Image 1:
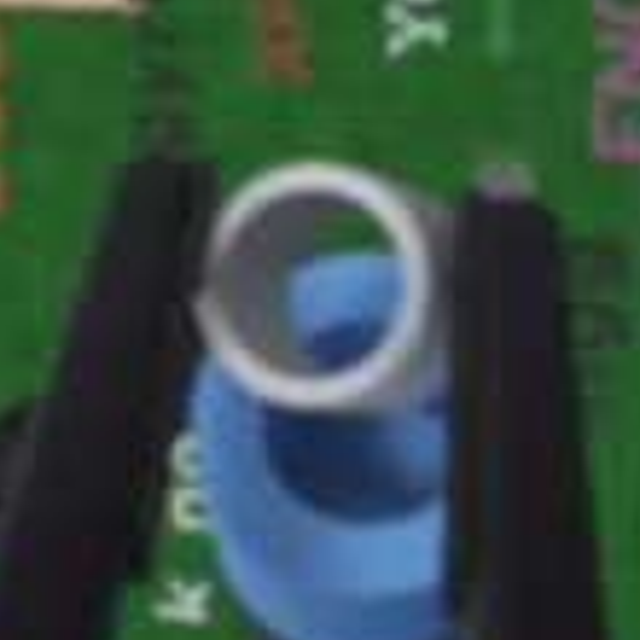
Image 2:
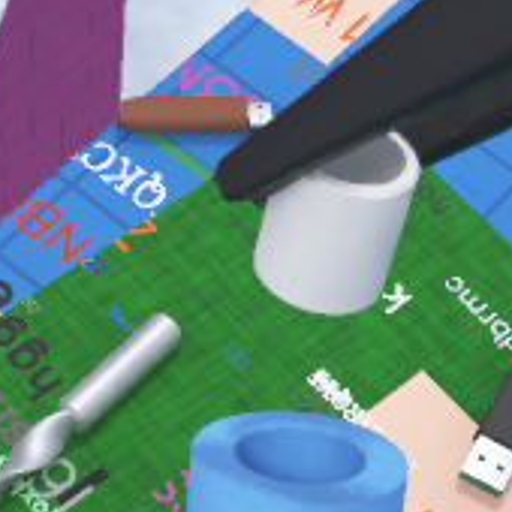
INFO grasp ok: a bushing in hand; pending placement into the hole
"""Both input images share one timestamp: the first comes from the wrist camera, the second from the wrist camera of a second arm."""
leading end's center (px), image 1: (376, 297)
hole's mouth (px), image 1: (368, 420)
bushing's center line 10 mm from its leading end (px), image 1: (336, 288)
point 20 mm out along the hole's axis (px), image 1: (355, 320)
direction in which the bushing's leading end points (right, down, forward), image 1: [0.24, 0.17, 0.96]
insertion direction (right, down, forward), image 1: [0.03, 0.46, 0.89]
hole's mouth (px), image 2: (300, 455)
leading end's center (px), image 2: (318, 270)
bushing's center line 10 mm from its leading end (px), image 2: (339, 196)
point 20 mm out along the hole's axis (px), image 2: (318, 287)
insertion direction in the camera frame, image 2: [-0.10, 0.91, 0.40]
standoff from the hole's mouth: 21.3 mm
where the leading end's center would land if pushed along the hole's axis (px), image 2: (299, 448)
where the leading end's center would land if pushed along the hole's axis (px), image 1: (388, 405)
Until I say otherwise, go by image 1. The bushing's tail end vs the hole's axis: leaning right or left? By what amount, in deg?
13.9° left
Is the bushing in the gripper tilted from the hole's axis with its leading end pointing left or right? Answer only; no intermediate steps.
right
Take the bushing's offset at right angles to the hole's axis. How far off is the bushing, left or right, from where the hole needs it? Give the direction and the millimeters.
1.5 mm right
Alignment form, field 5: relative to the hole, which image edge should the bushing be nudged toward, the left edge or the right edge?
Left edge
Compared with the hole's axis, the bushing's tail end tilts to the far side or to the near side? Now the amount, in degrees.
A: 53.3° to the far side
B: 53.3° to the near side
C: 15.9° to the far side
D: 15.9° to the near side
D
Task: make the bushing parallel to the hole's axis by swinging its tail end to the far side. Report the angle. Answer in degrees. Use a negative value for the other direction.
15.9
